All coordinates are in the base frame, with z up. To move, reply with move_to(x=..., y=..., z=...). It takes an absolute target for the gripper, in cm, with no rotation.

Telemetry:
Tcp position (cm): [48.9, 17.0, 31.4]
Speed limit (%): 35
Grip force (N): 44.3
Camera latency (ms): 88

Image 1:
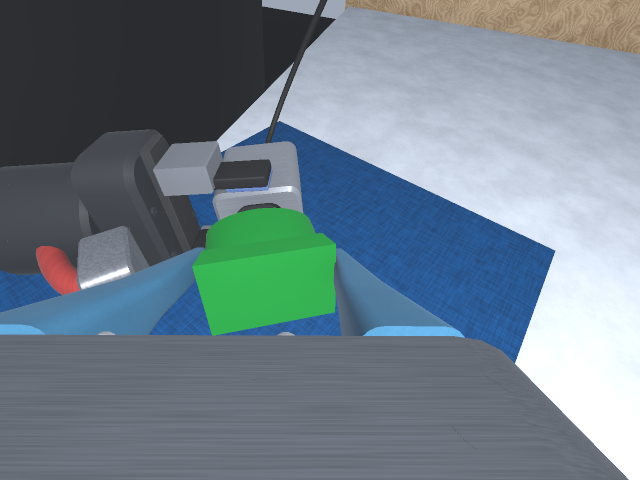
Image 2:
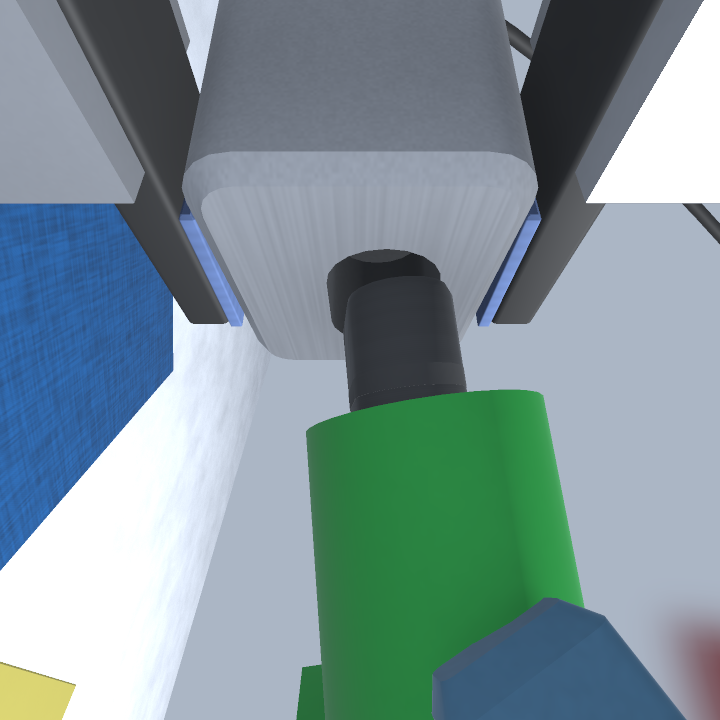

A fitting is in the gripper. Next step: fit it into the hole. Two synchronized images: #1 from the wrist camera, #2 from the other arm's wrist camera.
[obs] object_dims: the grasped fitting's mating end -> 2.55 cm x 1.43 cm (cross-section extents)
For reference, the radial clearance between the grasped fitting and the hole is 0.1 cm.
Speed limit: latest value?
35%
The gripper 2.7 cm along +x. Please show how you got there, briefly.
Now at [48.9, 17.0, 31.4]
Move by [2.7, 0.0, 0.0]
x: 48.9 + 2.7 = 51.6
y: 17.0 + 0.0 = 17.0
z: 31.4 + 0.0 = 31.4
So: move_to(x=51.6, y=17.0, z=31.4)
